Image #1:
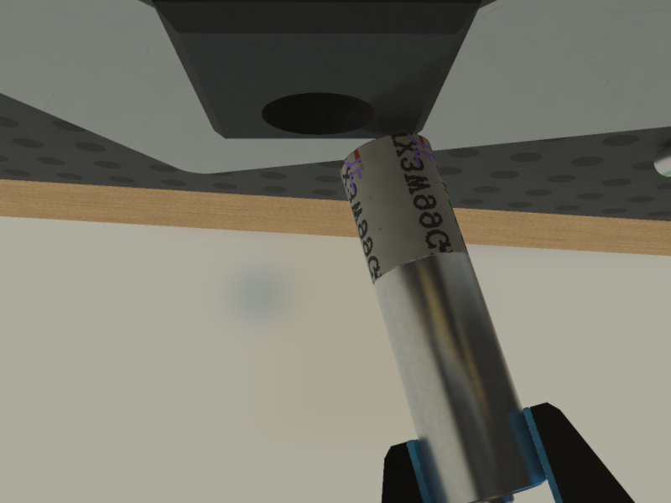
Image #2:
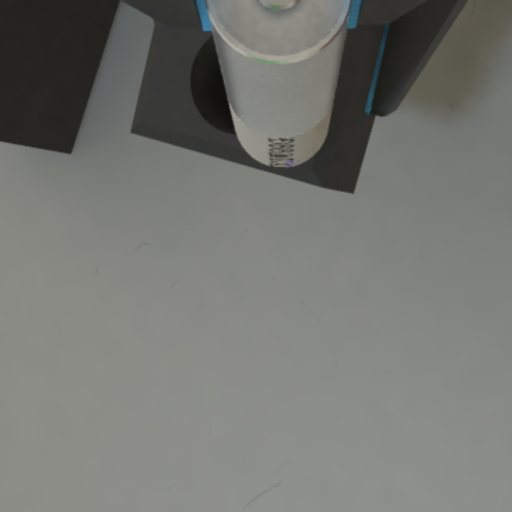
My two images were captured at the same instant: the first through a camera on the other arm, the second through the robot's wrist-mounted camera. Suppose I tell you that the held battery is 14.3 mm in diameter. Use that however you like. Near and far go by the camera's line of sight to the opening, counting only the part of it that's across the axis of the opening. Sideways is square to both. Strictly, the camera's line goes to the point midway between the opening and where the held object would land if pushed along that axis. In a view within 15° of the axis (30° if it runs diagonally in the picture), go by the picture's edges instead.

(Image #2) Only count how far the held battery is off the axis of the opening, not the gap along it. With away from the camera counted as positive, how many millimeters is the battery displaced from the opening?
-10.6 mm
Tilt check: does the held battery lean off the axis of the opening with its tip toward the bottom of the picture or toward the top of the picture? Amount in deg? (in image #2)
13 degrees down
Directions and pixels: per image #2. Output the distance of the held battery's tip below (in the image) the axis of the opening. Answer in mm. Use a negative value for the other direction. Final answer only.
2.9
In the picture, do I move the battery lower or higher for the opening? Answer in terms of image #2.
Move it higher in the picture.
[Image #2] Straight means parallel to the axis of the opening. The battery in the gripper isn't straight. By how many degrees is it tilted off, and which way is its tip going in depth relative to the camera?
12°, tip away from the camera
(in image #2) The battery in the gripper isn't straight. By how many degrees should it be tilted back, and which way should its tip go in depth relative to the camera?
12°, tip toward the camera
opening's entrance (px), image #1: (318, 115)
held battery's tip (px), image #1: (384, 157)
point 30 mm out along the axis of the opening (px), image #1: (320, 320)
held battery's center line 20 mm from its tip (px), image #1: (423, 277)
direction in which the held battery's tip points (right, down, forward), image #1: [-0.25, -0.91, 0.34]
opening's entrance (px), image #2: (239, 80)
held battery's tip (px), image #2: (281, 120)
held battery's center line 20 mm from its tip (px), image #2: (280, 81)
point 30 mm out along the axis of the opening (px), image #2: (160, 41)
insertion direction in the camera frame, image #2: [0.27, -0.13, 0.95]
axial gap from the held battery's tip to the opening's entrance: 5.0 mm
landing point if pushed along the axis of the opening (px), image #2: (291, 124)
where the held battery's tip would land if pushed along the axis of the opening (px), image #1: (383, 126)
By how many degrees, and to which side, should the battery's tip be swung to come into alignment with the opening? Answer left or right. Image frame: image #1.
14 degrees, right
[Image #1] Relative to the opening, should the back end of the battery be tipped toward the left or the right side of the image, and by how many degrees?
Toward the left side, 14 degrees
